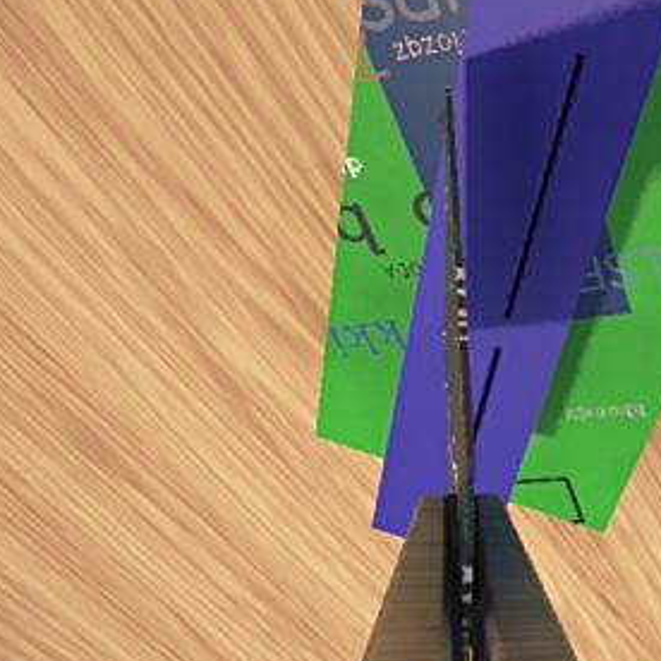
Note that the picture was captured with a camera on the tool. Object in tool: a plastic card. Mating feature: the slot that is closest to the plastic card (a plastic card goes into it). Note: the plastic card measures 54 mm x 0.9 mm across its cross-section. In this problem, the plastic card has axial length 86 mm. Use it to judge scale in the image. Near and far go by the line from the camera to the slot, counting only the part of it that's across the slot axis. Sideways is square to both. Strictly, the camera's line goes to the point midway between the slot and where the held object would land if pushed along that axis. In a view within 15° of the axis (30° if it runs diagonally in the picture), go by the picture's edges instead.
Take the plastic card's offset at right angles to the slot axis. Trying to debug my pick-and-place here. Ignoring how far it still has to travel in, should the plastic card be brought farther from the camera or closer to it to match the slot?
Closer

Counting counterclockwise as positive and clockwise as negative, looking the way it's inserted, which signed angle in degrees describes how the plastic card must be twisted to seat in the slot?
-10°

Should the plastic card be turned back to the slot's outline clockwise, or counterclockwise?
clockwise

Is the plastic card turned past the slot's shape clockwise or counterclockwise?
counterclockwise

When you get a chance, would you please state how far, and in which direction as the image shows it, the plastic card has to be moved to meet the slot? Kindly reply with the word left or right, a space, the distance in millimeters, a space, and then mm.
right 11.3 mm

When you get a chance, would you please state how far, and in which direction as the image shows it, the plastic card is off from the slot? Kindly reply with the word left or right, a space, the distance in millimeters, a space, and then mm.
left 11.3 mm

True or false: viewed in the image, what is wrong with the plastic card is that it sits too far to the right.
False

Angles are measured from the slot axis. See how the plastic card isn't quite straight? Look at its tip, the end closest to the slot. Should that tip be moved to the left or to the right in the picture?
Right

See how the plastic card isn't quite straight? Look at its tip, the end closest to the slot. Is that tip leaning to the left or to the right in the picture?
Left

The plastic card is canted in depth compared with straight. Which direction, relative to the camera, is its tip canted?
Away from the camera
